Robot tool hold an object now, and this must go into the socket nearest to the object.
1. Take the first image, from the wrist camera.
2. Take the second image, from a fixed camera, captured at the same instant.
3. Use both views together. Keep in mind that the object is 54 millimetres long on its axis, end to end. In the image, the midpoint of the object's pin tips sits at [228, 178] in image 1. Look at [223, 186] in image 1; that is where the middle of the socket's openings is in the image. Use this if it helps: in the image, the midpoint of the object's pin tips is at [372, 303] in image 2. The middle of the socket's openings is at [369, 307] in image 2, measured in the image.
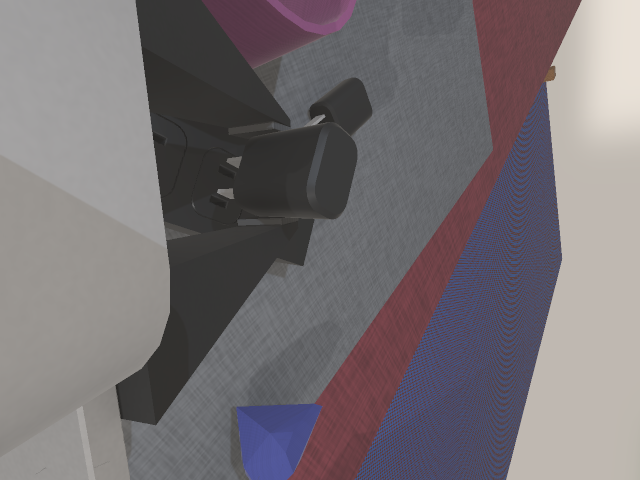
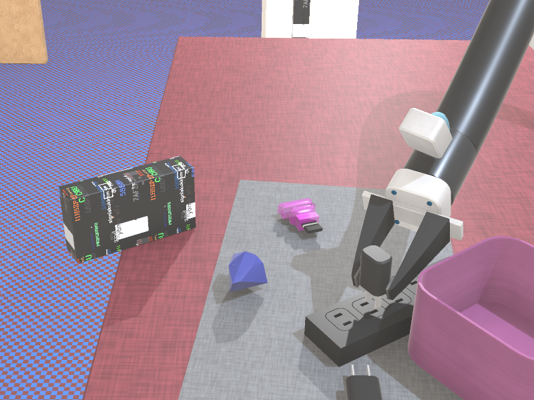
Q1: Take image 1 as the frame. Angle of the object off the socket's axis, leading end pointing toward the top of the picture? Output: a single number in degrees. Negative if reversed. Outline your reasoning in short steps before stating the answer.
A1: Leading end at [228, 178]
50 mm back along its center line: [326, 172]
If it were straight, that would be at [323, 168]
The difference has a component of 3.7 px toward the bottom of the picture
At about 3.46 px/mm, that's 3.7 / 3.46 = 1.1 mm
Its rear end leans asin(1.1 / 50) = 1° that way, so its leading end points toward the top of the picture
So: 1
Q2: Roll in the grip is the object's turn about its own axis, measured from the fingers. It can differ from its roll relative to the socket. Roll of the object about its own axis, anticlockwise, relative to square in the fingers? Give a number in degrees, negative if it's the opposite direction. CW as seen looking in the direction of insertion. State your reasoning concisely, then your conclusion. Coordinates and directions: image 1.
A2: Across its leading end, its midline runs from [223, 195] to [233, 162]
Square in the fingers, that would run from [229, 197] to [226, 160]
So it's rolled about 25° clockwise
So: -25
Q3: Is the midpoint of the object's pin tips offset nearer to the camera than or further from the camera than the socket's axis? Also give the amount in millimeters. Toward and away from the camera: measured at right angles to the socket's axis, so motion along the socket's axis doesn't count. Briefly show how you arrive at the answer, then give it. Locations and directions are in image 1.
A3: Image 1: leading end at [228, 178], socket at [223, 186]
Image 2: leading end at [372, 303], socket at [369, 307]
Let g be the gap along the axis, d the offset away from image 1's camera, and s the offset downward in image 1
s ≈ -2.9 mm
In image 1 it looks 2.3 mm out along the axis: 0.53 g + 0.85 d + 0.02 s = 2.3
In image 2 it looks 4.0 mm out along the axis: 0.79 g - 0.58 d + 0.19 s = 4.0
Solving: g = 5.3 mm, d = -0.6 mm
So: Nearer, 0.6 mm
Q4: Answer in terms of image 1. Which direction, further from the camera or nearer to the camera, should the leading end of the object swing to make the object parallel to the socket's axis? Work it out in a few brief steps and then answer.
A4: If it were straight, the object would be seen about 33° from end-on
It's seen about 35° from end-on
Its rear end leans 35 - 33 = 2° further from the camera, so its leading end points nearer to the camera
So: Further
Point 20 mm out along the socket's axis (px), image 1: [253, 184]
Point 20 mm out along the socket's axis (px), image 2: [371, 289]
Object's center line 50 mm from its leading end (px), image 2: [376, 257]
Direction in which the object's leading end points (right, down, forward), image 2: [0.01, 0.86, 0.51]
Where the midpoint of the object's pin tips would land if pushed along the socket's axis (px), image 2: [372, 308]
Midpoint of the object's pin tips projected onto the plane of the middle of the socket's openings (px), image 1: [220, 179]
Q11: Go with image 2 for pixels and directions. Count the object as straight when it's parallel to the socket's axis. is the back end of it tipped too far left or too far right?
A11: left
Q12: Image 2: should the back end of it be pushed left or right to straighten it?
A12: right
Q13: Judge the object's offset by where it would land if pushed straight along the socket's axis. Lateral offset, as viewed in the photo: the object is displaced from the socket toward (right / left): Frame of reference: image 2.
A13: Right
